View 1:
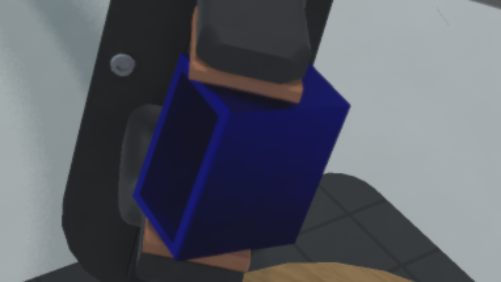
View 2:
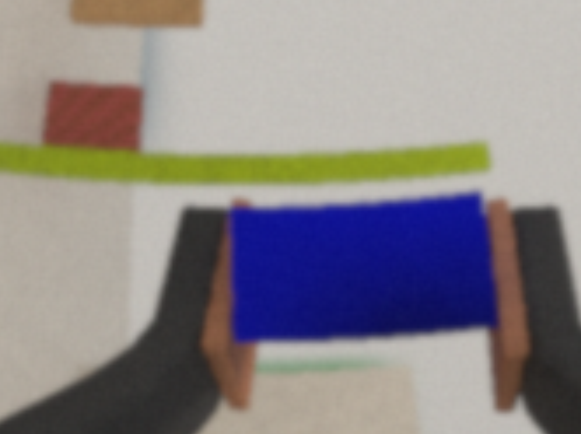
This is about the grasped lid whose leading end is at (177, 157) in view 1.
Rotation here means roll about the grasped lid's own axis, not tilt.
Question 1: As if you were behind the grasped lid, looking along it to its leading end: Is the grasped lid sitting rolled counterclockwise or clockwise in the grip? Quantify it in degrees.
4 degrees counterclockwise
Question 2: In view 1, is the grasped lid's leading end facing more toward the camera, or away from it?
toward
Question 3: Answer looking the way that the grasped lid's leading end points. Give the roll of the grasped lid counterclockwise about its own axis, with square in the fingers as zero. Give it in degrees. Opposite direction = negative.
4
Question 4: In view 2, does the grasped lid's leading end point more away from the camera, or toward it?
away
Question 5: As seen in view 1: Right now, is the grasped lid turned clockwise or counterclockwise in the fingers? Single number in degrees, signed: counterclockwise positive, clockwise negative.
-4
